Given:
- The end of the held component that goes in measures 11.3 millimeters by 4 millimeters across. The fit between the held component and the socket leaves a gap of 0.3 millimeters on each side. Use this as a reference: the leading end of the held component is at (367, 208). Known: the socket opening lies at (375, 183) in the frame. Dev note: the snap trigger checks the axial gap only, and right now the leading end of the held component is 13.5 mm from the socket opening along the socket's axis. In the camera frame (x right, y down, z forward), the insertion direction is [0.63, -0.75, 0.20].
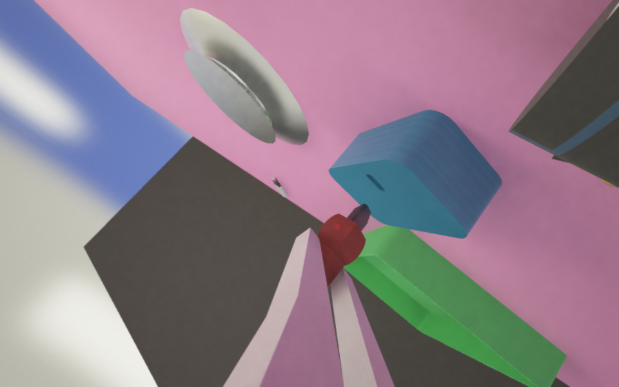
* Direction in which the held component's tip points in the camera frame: [0.65, -0.73, 0.23]
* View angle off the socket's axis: 69°
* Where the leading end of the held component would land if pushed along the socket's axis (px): (386, 184)

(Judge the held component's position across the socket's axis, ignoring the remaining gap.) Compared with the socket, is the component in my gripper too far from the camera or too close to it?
It's too close to the camera.

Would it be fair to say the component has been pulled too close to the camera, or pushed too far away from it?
pulled

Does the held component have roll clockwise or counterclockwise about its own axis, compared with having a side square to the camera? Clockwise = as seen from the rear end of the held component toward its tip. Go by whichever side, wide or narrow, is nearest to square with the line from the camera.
Counterclockwise

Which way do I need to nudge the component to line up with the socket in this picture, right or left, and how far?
Left, 4 mm

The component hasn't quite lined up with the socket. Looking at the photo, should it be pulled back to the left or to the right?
It should be pulled back to the left.

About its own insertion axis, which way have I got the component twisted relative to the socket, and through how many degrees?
Clockwise, through 32 degrees.

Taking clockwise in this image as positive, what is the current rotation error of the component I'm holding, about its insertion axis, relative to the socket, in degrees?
+32°

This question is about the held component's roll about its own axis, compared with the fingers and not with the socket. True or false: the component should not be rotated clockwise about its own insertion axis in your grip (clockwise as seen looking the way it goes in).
True
